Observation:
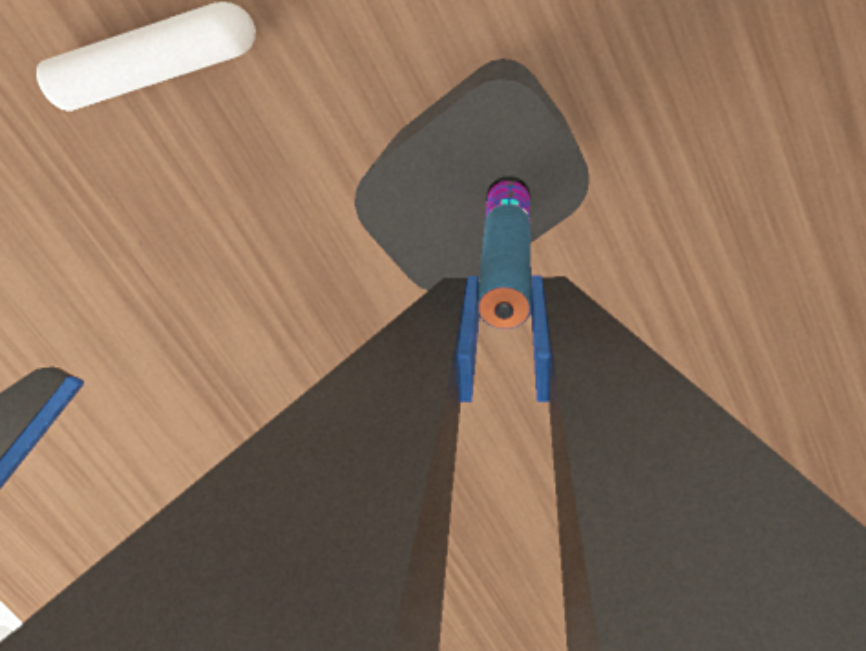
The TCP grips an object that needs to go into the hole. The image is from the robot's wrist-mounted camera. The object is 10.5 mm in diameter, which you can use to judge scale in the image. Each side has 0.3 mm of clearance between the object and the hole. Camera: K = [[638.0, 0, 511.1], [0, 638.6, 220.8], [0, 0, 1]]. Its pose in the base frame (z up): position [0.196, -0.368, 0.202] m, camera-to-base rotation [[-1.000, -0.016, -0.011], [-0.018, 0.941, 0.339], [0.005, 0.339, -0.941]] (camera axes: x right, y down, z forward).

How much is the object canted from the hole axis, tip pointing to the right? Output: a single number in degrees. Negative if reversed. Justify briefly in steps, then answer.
Tip at [508, 199]
30 mm back along its center line: [505, 267]
If it were straight, that would be at [508, 244]
The difference has a component of 3.1 px to the left
At about 4.85 px/mm, that's 3.1 / 4.85 = 0.6 mm
Its tail end leans asin(0.6 / 30) = 1° that way, so its tip points to the right
=> 1
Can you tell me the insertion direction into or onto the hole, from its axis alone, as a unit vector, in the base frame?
[0.00, 0.00, -1.00]
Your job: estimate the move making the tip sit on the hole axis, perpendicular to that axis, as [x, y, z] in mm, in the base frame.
[0.0, 0.1, 0.0]
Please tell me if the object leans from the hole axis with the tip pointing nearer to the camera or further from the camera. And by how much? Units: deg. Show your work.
Tip at [508, 199]
30 mm back along its center line: [505, 267]
If it were straight, that would be at [508, 244]
The difference has a component of 23.5 px further from the camera
At about 4.48 px/mm, that's 23.5 / 4.48 = 5.2 mm
Its tail end leans asin(5.2 / 30) = 10° that way, so its tip points nearer to the camera
=> 10 deg nearer
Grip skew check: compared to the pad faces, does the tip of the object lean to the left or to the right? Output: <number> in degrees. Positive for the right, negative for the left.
1
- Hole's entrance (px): [508, 197]
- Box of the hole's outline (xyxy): [486, 176, 530, 217]
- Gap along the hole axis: 2.2 mm
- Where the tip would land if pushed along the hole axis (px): [508, 196]
